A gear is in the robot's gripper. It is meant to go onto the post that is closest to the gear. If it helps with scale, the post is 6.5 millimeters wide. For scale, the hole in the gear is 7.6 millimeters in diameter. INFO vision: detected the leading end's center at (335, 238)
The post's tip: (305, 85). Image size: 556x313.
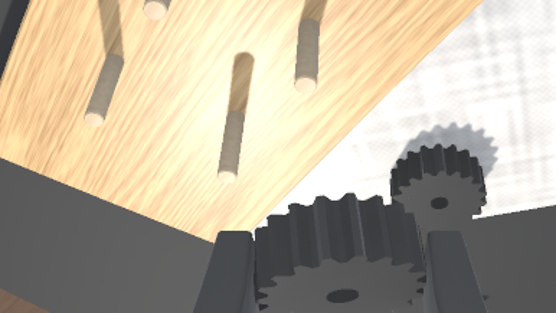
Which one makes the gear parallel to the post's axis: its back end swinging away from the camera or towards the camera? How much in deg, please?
Towards, 8°

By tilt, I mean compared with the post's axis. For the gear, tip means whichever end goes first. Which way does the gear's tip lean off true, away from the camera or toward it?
Toward

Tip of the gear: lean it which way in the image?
Right

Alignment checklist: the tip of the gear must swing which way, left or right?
right

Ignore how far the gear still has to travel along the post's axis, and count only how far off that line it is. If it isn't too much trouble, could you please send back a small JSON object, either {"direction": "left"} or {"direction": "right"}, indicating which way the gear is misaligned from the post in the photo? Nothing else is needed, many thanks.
{"direction": "right"}

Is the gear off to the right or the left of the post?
It's off to the right.

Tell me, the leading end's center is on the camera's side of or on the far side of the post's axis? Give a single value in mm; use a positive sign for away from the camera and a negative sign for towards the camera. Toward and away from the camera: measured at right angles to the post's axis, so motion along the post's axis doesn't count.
3

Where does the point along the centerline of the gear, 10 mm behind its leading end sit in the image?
(340, 277)

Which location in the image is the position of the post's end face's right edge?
(316, 86)

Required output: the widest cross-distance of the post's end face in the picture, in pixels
20 px

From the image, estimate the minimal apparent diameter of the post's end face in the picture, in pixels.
15 px

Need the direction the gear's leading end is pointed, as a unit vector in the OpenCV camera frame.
[-0.11, -0.87, 0.48]

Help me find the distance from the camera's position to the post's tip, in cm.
18.8 cm

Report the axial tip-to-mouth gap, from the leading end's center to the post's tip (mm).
50 mm

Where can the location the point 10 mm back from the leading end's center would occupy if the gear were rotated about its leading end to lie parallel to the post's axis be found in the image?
(335, 274)

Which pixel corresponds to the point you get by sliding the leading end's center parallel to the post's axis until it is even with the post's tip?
(336, 96)

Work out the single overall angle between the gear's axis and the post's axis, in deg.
11°
